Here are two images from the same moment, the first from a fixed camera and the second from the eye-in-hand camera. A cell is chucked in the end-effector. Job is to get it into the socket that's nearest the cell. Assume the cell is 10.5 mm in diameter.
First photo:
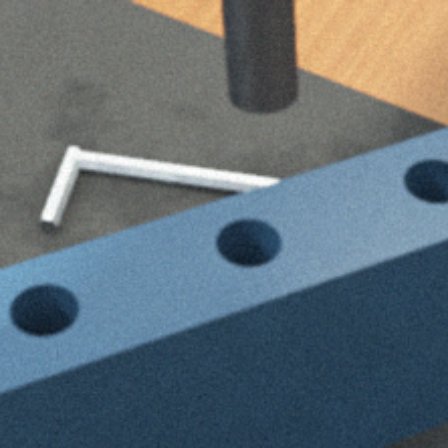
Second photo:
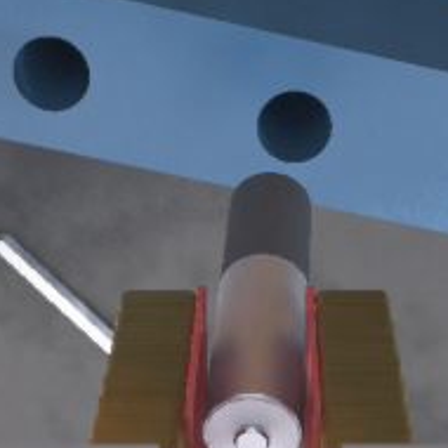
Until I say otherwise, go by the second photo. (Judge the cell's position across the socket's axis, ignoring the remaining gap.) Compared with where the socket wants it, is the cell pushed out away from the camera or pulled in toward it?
Pushed out

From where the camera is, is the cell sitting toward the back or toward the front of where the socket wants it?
back

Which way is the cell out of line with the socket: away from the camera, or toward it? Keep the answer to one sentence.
It is out of line away from the camera.

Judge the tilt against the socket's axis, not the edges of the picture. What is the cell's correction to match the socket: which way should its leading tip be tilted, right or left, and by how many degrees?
Left, 2.8 degrees

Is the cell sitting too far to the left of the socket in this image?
Yes

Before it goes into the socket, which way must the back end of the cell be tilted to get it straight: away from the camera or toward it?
The back end must be tilted 9.5° toward the camera.

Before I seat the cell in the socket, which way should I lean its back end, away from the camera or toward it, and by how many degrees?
Toward the camera, by 9.5 degrees.

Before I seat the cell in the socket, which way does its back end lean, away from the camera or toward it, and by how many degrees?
Away from the camera, by 9.5 degrees.
